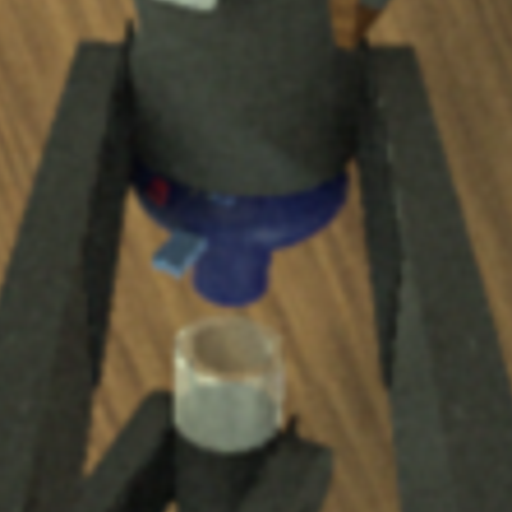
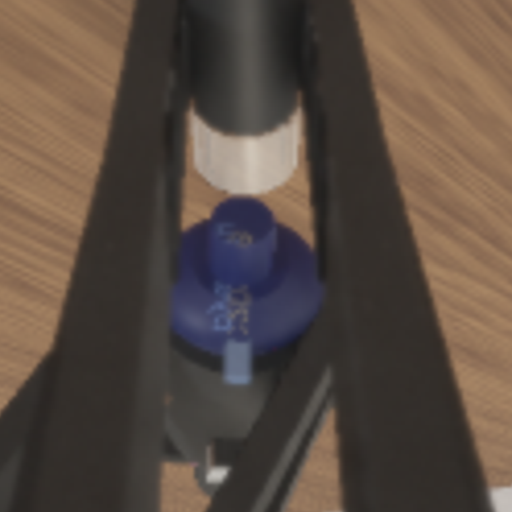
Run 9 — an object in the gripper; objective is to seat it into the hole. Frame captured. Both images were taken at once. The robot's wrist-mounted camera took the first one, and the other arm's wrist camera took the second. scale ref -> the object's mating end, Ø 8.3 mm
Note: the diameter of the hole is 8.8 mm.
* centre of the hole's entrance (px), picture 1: (230, 347)
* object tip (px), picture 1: (229, 284)
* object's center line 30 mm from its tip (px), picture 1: (250, 33)
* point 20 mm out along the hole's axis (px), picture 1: (234, 199)
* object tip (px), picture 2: (242, 220)
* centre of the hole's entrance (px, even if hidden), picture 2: (246, 157)
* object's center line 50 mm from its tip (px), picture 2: (234, 407)
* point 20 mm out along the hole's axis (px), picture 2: (247, 254)
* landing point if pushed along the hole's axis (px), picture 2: (241, 167)
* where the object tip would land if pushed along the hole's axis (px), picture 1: (227, 357)
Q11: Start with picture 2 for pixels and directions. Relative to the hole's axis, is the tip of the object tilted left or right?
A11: right
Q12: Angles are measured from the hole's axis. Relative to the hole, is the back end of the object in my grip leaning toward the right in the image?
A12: No
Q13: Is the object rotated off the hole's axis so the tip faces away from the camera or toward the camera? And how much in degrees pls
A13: toward, 1 degree
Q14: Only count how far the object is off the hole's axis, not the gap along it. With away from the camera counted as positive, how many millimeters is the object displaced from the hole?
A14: -1.7 mm
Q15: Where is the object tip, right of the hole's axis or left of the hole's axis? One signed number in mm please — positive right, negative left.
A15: -0.5
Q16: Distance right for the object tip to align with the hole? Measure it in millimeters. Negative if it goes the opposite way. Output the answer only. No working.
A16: 0.5
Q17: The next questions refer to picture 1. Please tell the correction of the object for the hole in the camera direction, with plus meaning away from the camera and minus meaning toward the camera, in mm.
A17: +1.7 mm
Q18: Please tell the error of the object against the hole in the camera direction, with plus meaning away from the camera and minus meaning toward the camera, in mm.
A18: -1.7 mm
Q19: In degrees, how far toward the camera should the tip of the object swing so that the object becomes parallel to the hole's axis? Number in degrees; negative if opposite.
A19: 0
